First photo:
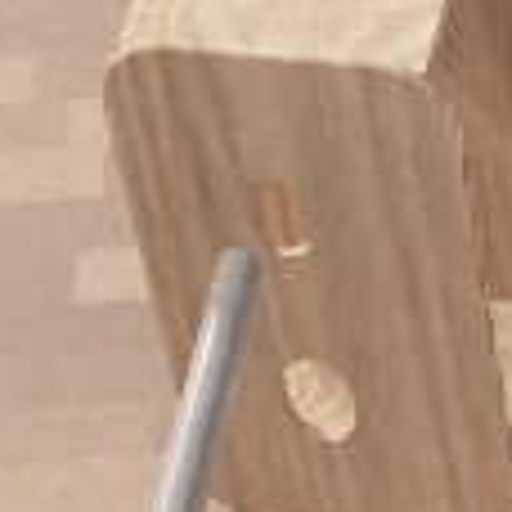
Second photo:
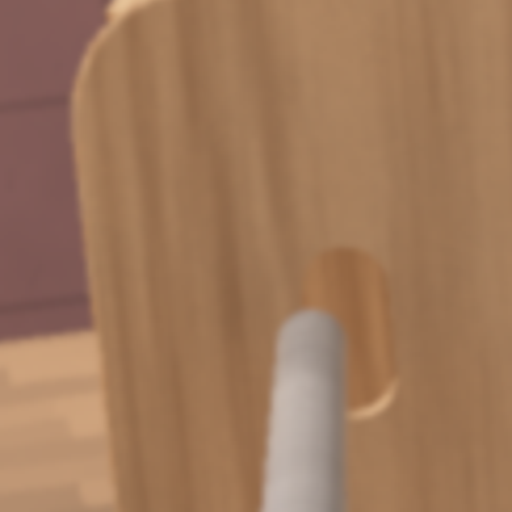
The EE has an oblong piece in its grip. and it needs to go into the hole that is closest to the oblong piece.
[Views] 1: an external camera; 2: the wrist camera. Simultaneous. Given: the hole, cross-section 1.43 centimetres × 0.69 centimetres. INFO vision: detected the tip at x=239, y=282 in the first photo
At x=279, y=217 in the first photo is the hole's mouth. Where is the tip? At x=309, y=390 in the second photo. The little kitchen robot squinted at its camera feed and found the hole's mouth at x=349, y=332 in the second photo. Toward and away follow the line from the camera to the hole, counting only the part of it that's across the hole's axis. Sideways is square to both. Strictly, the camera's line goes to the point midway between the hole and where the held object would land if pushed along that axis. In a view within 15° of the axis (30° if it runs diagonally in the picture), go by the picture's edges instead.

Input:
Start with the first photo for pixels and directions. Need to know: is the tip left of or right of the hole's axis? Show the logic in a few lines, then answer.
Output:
Tip at x=239, y=282, hole at x=279, y=217
Gap along the axis ≈ 11.2 mm
Pushed straight in, it lands at x=258, y=219
Its miss has a component of 19.2 px left
Scale that way ≈ 7.92 px/mm
Offset = 19.2 / 7.92 = 2.4 mm
Final answer: left

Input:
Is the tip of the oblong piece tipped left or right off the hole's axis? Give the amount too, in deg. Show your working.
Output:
Tip at x=239, y=282
30 mm back along its center line: x=193, y=457
If it were straight, that would be at x=187, y=459
The difference has a component of 4.5 px right
At about 8.23 px/mm, that's 4.5 / 8.23 = 0.5 mm
Its back end leans asin(0.5 / 30) = 1° that way, so its tip points left
Final answer: left, 1°

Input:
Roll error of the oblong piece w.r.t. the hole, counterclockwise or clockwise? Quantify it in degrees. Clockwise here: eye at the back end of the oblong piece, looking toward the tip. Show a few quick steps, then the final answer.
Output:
Across its tip, its midline runs from x=219, y=279 to x=260, y=286
Matched to the hole, that would run from x=220, y=281 to x=259, y=284
So it's rolled about 9° clockwise
Final answer: clockwise, 9°

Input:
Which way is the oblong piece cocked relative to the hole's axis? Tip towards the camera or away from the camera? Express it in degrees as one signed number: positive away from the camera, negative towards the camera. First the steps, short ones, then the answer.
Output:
If it were straight, the oblong piece would be seen about 50° from end-on
It's seen about 48° from end-on
Its back end leans 50 - 48 = 2° towards the camera, so its tip points away from the camera
Final answer: 2

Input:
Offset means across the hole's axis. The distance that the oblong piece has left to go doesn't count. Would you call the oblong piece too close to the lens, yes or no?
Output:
No
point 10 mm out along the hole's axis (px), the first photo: x=262, y=274
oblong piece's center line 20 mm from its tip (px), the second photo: x=305, y=486
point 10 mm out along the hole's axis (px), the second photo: x=346, y=374
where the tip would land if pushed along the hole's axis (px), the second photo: x=314, y=342

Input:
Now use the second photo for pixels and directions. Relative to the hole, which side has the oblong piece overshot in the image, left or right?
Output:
Left

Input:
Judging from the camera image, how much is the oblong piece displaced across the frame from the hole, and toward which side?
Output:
2.6 mm toward the left
